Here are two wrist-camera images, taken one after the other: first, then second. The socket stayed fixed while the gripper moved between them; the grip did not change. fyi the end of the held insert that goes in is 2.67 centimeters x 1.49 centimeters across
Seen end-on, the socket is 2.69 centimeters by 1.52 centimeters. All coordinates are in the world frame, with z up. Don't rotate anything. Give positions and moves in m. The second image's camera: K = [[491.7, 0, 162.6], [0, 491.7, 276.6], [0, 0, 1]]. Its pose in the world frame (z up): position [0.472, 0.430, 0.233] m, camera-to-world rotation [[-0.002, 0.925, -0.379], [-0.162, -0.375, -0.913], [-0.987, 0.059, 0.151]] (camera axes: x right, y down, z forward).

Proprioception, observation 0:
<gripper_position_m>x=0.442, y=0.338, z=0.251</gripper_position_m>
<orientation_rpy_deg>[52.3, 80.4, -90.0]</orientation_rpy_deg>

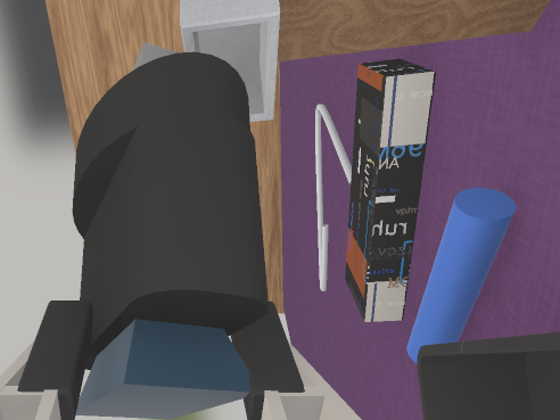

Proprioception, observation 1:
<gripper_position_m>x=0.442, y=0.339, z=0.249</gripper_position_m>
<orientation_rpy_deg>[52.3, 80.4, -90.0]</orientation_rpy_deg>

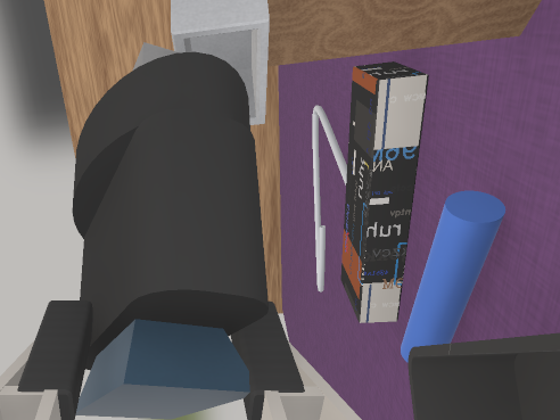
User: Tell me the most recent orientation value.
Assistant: [52.3, 80.4, -90.0]
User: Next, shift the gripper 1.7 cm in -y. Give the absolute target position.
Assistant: x=0.442, y=0.322, z=0.249
